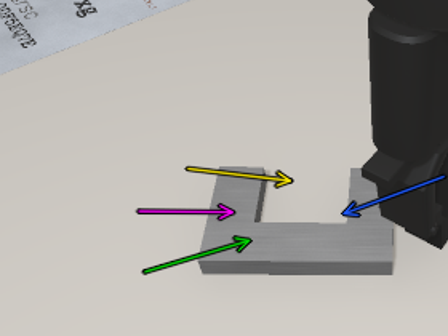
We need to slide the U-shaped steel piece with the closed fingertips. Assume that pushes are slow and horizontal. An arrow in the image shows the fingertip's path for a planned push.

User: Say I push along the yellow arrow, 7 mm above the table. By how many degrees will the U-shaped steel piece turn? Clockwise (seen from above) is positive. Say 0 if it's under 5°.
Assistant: 28
